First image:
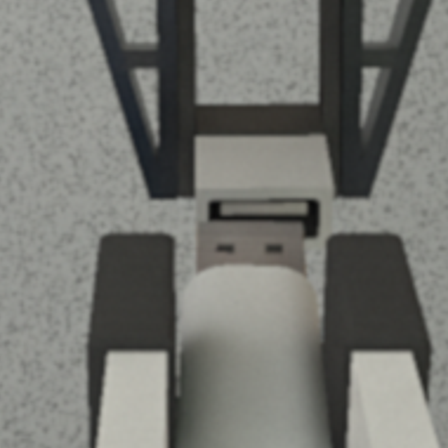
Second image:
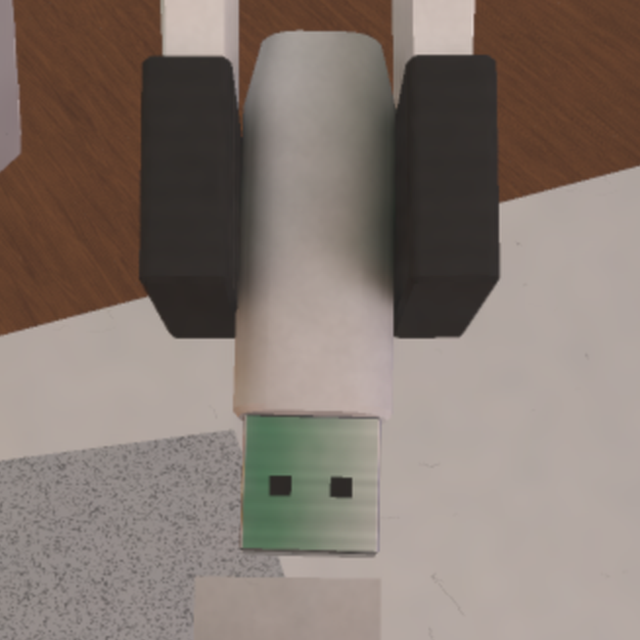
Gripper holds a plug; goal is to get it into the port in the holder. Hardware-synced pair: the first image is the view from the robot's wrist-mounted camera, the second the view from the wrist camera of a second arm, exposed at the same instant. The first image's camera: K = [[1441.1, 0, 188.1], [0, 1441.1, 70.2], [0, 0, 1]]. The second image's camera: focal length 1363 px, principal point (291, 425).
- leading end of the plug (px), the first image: (248, 237)
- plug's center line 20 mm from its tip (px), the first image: (250, 345)
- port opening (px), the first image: (264, 219)
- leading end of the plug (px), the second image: (308, 554)
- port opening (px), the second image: (288, 578)
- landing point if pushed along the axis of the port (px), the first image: (248, 228)
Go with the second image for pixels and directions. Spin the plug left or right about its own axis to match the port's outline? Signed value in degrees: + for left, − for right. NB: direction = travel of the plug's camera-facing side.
-1
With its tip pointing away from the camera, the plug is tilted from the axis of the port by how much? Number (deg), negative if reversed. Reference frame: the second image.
-2
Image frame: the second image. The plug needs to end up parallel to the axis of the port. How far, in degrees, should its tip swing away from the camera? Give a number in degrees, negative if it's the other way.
2
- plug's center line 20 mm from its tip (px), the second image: (314, 331)
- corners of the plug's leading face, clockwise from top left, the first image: (195, 220), (302, 221), (301, 255), (195, 253)
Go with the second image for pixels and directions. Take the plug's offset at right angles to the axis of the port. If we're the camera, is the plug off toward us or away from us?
away from us
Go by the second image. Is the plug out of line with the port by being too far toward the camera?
No
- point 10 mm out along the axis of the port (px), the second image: (289, 463)
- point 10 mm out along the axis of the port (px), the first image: (267, 265)
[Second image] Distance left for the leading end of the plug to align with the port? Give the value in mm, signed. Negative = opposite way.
1.8
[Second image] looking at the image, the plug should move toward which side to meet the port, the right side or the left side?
the left side
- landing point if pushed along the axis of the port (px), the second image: (308, 579)
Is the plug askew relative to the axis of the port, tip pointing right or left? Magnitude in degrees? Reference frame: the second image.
1° left
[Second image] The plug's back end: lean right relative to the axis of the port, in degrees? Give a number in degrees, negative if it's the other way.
1
